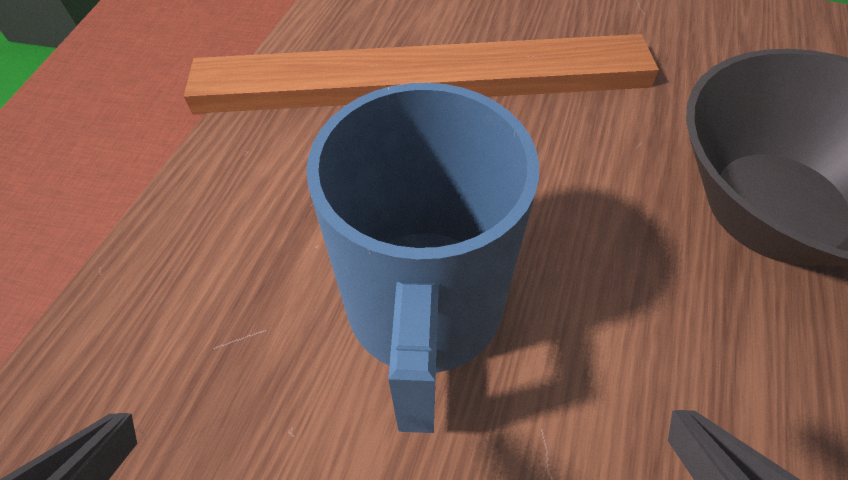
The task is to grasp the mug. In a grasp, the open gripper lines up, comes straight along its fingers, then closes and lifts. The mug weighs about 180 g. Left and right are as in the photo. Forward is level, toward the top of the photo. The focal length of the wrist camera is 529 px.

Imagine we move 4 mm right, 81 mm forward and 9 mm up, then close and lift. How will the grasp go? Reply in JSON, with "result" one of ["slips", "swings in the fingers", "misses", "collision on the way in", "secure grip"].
{"result": "misses"}

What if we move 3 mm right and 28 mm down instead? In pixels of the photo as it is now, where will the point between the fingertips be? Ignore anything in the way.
[417, 456]

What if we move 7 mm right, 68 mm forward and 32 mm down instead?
[433, 231]

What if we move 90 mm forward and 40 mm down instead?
[412, 194]

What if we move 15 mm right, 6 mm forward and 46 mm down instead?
[462, 447]

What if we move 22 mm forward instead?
[404, 323]

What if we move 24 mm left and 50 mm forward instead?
[310, 220]

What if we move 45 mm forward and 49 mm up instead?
[395, 71]

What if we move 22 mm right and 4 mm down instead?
[511, 432]
